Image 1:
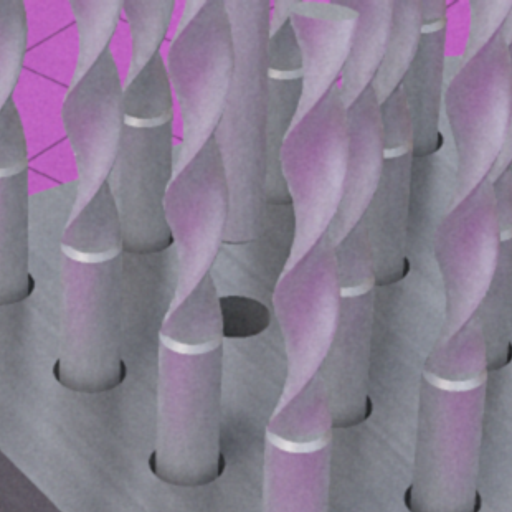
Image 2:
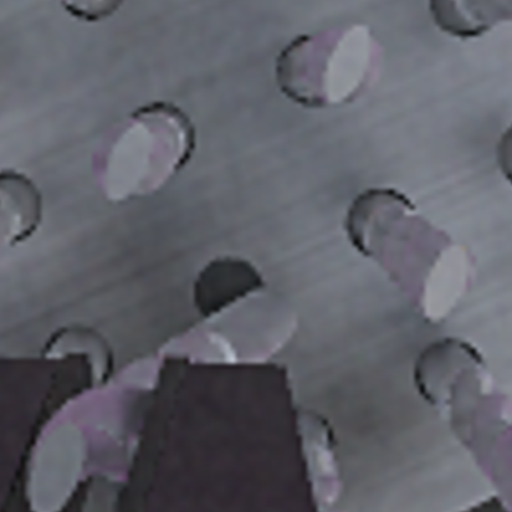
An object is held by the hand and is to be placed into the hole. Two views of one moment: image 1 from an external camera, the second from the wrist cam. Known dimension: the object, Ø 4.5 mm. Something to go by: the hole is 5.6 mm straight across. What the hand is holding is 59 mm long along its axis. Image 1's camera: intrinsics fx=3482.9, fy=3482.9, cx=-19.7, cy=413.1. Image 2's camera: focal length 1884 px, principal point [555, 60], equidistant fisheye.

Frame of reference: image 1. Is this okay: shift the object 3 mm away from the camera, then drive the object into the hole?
Not yet. Tilt the object's tail end 10 degrees toward the camera, pivoting on its leading end. Then make that move, and guide it straight in.

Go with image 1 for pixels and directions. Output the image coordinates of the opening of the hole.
[234, 316]

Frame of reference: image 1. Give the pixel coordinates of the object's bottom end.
[234, 234]

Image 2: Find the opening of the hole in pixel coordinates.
[229, 292]

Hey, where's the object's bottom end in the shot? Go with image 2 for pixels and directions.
[266, 318]

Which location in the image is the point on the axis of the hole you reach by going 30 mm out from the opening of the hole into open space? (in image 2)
[228, 344]

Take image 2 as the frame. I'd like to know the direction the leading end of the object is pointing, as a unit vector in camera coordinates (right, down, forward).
[0.00, 0.03, 1.00]

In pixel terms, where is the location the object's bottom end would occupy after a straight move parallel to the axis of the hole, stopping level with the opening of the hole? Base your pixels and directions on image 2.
[264, 303]

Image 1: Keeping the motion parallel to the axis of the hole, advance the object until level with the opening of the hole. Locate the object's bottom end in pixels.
[230, 338]

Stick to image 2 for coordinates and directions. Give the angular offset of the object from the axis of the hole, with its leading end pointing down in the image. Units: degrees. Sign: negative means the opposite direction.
1

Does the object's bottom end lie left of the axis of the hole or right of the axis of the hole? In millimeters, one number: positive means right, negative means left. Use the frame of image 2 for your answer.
3
